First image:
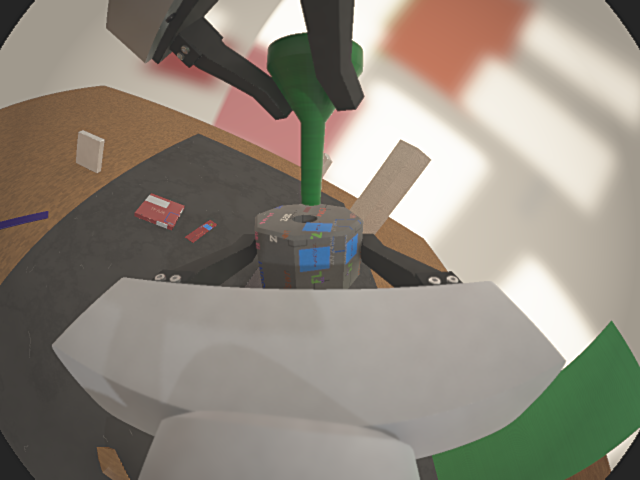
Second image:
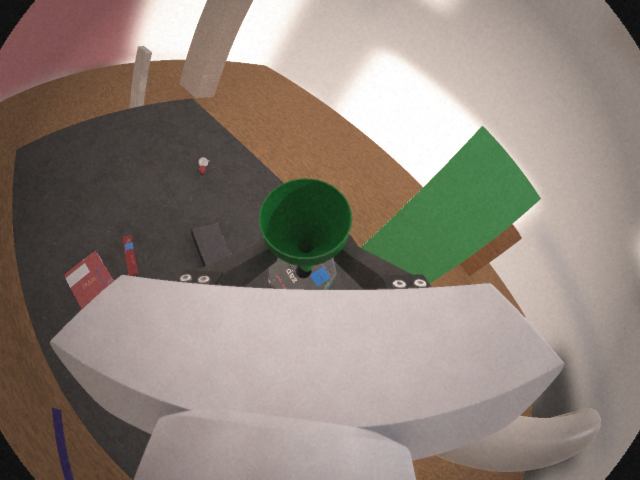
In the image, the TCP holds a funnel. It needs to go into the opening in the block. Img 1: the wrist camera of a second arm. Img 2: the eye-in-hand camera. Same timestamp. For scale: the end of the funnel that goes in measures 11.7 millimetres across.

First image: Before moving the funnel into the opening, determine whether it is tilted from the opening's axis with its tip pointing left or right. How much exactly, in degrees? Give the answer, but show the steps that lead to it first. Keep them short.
Tip at [310, 203]
50 mm back along its center line: [313, 100]
If it were straight, that would be at [309, 100]
The difference has a component of 3.7 px right
At about 2.18 px/mm, that's 3.7 / 2.18 = 1.7 mm
Its back end leans asin(1.7 / 50) = 2° that way, so its tip points left
Answer: left, 2°

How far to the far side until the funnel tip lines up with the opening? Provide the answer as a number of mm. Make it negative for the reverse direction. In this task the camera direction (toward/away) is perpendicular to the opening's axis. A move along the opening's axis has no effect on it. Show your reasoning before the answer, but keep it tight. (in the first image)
The first image: tip at [310, 203], opening at [304, 218]
The second image: tip at [306, 265], opening at [303, 270]
Let g be the gap along the axis, d the offset away from the first image's camera, and s the offset to the right in the first image
s ≈ 3.1 mm
In the first image it looks 7.5 mm out along the axis: 0.95 g + 0.31 d = 7.5
In the second image it looks 3.1 mm out along the axis: 0.29 g + 0.82 d + 0.5 s = 3.1
Solving: g = 8.2 mm, d = -1.0 mm
Answer: +1.0

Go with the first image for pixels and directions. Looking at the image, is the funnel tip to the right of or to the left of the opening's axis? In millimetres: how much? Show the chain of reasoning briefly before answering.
Tip at [310, 203], opening at [304, 218]
Gap along the axis ≈ 8.2 mm
Pushed straight in, it lands at [311, 219]
Its miss has a component of 6.2 px right
Scale that way ≈ 1.97 px/mm
Offset = 6.2 / 1.97 = 3.1 mm
Answer: right, 3.1 mm
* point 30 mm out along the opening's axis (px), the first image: [303, 159]
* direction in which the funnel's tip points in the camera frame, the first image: [-0.03, 0.91, 0.41]
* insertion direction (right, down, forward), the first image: [0.00, 0.92, 0.39]
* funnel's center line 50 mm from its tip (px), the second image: [306, 237]
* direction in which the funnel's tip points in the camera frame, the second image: [-0.04, 0.42, 0.91]
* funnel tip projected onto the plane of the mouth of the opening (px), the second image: [307, 268]
